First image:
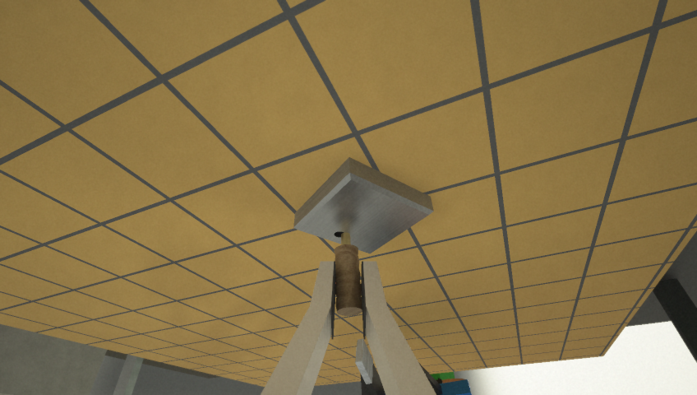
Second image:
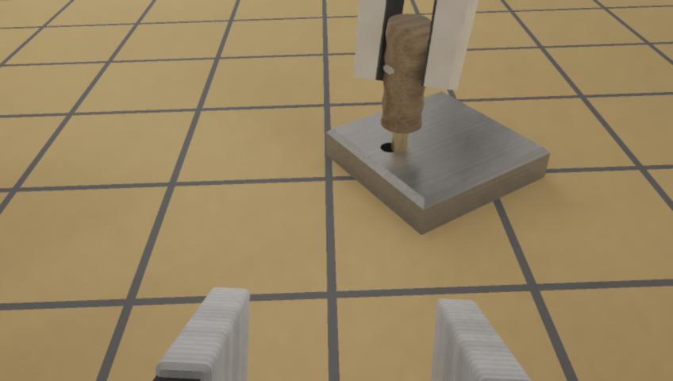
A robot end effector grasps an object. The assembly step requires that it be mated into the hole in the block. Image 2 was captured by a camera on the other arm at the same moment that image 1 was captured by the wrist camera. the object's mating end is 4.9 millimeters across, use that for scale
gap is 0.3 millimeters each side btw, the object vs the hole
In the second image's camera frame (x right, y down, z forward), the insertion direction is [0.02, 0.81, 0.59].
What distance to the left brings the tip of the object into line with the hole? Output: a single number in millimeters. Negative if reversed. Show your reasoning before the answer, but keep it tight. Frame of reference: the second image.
Leading end at (399, 148), hole at (389, 147)
Gap along the axis ≈ 0.2 mm
Pushed straight in, it lands at (399, 149)
Its miss has a component of 9.5 px to the right
Scale that way ≈ 3.27 px/mm
Offset = 9.5 / 3.27 = 2.9 mm
Answer: 2.9

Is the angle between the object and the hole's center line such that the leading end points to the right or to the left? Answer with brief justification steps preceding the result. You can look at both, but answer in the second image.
Leading end at (399, 148)
30 mm back along its center line: (406, 56)
If it were straight, that would be at (403, 55)
The difference has a component of 3.2 px to the right
At about 3.67 px/mm, that's 3.2 / 3.67 = 0.9 mm
Its back end leans asin(0.9 / 30) = 2° that way, so its leading end points to the left
Answer: left

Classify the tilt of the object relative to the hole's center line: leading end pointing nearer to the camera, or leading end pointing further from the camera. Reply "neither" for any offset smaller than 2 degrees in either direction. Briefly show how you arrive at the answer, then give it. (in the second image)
If it were straight, the object would be seen about 58° from end-on
It's seen about 57° from end-on
Its back end leans 58 - 57 = 1° nearer to the camera, so its leading end points further from the camera
Answer: neither
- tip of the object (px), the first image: (345, 234)
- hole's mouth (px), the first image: (339, 234)
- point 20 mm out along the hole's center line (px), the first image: (339, 270)
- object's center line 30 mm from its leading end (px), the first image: (348, 290)
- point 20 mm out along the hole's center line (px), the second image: (391, 88)
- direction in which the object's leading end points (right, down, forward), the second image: [0.00, 0.80, 0.60]
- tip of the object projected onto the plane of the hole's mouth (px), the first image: (345, 234)
